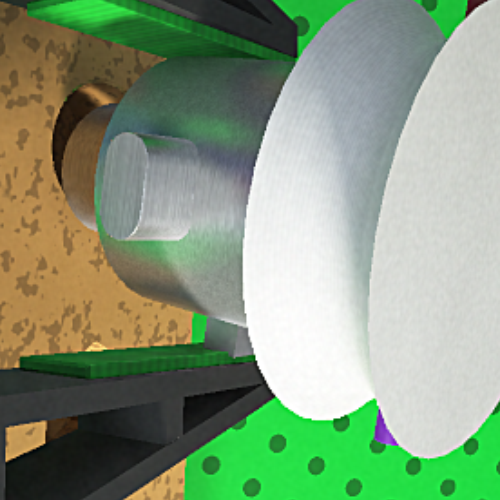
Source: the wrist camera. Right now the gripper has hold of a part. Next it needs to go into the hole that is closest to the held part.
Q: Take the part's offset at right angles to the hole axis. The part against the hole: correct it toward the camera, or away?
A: away

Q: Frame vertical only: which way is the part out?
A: Toward the bottom

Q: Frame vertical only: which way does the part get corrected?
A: Toward the top

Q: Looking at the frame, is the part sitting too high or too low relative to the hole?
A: Too low

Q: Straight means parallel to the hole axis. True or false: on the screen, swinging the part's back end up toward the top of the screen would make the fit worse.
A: False

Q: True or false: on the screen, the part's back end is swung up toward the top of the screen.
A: False
